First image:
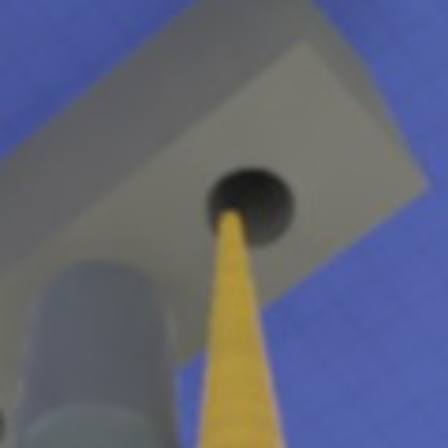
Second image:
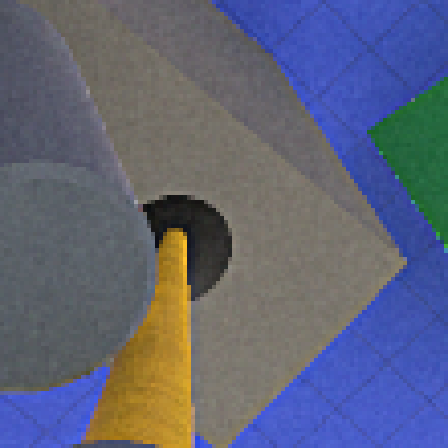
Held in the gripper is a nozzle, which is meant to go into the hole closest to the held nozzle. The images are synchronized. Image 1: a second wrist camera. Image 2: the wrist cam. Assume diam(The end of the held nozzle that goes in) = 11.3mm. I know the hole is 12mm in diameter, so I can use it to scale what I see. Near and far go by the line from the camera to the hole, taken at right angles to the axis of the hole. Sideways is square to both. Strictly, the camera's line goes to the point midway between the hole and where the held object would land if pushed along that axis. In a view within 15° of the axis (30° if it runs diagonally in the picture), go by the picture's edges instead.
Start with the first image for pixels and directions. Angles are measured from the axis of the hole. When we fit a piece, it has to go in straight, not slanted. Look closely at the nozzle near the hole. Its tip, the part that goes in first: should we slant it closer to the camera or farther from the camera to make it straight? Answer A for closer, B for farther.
B
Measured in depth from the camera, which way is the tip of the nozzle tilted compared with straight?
Toward the camera
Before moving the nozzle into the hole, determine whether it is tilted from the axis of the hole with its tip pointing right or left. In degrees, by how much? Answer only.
right, 5°
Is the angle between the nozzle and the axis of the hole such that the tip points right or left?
right
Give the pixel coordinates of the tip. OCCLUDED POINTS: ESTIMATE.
[230, 218]
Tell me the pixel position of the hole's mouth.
[250, 208]
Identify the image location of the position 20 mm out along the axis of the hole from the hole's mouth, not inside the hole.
[264, 277]
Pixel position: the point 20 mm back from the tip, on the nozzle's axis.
[235, 329]
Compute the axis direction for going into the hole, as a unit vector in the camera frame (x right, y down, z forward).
[0.04, -0.36, 0.93]
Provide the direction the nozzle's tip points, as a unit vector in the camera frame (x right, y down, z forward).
[0.06, -0.61, 0.79]
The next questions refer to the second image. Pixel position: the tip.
[174, 240]
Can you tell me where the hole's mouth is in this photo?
[171, 252]
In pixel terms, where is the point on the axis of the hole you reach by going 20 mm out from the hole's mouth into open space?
[219, 356]
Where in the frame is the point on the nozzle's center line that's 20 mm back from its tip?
[155, 347]
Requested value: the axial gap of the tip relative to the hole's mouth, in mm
3 mm
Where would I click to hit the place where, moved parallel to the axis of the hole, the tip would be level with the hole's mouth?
[168, 225]
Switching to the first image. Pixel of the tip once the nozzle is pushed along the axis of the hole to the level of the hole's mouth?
[228, 209]
